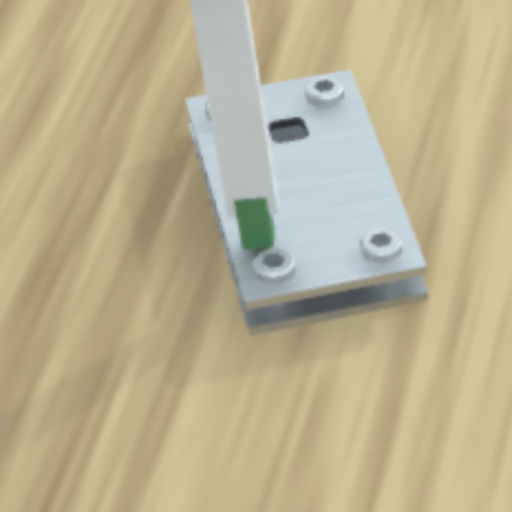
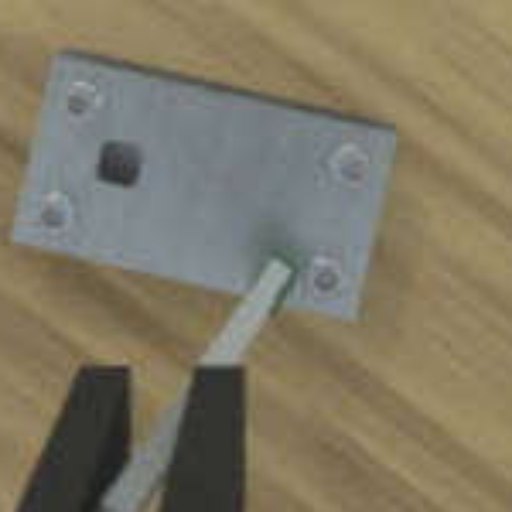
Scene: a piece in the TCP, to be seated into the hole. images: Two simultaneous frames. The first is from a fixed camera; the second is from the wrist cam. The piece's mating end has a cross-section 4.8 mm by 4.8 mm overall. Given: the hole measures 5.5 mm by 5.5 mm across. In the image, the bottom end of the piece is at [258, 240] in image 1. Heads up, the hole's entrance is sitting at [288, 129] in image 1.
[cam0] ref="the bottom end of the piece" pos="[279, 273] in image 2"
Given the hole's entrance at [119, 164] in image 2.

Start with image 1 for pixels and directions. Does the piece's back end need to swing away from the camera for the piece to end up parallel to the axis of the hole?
No

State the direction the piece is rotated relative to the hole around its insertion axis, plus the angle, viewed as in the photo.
clockwise, 14°

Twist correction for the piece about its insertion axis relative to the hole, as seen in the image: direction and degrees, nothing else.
counterclockwise 14°

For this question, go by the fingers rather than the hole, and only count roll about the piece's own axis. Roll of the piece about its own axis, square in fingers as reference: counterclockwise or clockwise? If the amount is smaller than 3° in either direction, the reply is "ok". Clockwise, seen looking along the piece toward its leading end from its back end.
Clockwise

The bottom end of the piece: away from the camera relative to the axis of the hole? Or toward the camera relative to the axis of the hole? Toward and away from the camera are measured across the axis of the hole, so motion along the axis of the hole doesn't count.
Toward

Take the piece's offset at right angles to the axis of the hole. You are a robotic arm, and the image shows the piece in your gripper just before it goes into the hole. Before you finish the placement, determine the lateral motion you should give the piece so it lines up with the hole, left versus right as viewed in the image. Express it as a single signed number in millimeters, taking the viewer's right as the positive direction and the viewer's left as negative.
+6 mm

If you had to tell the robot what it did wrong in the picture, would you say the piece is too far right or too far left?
I'd say it's too far left.

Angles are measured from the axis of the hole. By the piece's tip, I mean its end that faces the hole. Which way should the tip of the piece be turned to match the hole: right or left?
Left
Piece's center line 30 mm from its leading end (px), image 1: [228, 61]
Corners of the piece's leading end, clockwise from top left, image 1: [243, 233], [275, 231], [273, 248], [241, 250]
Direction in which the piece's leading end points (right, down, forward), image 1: [0.05, 0.84, 0.55]
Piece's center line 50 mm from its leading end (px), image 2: [171, 436]
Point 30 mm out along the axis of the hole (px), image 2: [77, 235]
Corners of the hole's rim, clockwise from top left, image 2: [105, 140], [142, 149], [133, 187], [96, 178]
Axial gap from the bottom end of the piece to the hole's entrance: 0.1 cm
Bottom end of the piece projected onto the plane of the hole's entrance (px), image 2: [279, 272]
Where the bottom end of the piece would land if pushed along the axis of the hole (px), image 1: [259, 244]
